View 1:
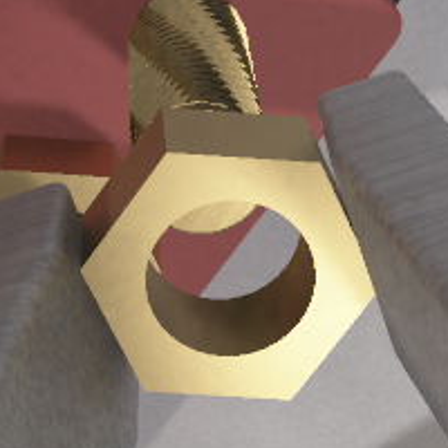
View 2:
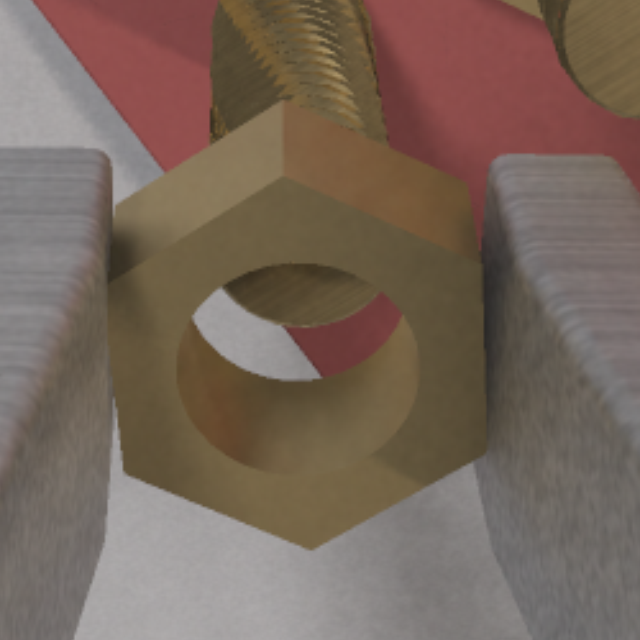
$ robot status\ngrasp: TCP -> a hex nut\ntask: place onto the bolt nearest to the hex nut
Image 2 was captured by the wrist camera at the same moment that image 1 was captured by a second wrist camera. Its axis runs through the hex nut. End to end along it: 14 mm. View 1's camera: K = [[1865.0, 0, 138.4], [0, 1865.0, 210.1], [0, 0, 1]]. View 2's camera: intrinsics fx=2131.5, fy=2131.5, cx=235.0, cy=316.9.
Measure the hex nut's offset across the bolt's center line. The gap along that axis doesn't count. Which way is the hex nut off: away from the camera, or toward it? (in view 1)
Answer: away
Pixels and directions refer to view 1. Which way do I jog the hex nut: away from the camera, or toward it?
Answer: toward
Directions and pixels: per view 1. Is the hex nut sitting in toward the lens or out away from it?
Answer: out
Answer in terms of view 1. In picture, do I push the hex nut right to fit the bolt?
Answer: No
